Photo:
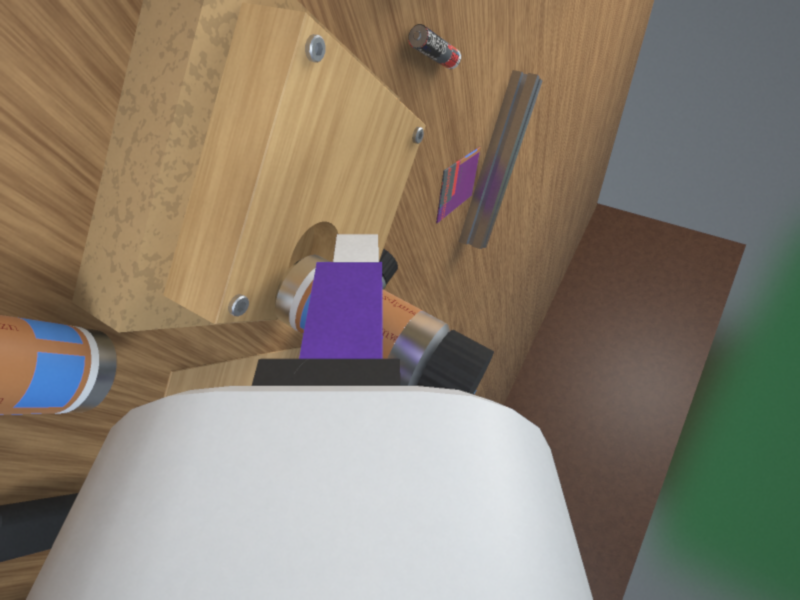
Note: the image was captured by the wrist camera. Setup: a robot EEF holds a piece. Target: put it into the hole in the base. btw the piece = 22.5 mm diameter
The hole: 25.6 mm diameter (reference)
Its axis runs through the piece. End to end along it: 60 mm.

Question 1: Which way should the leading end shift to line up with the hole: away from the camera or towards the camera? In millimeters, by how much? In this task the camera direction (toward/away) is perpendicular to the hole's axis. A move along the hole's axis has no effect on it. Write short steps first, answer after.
Leading end at (296, 285), hole at (315, 260)
Gap along the axis ≈ 2.5 mm
Pushed straight in, it lands at (289, 282)
Its miss has a component of 14.2 px towards the camera
Scale that way ≈ 1.84 px/mm
Offset = 14.2 / 1.84 = 7.7 mm
Answer: 7.7 mm away
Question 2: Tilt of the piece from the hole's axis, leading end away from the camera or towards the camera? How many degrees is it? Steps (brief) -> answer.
If it were straight, the piece would be seen about 56° from end-on
It's seen about 61° from end-on
Its back end leans 61 - 56 = 5° away from the camera, so its leading end points towards the camera
Answer: 5 degrees towards
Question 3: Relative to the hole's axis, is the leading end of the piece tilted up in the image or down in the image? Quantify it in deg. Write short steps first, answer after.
Leading end at (296, 285)
50 mm back along its center line: (441, 368)
If it were straight, that would be at (444, 355)
The difference has a component of 14.4 px down in the image
At about 3.83 px/mm, that's 14.4 / 3.83 = 3.8 mm
Its back end leans asin(3.8 / 50) = 4° that way, so its leading end points up in the image
Answer: 4 degrees up
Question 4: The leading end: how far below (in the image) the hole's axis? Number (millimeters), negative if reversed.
9.7
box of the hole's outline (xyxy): [288, 221, 339, 297]
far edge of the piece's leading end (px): (309, 290)
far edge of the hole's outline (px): (334, 269)
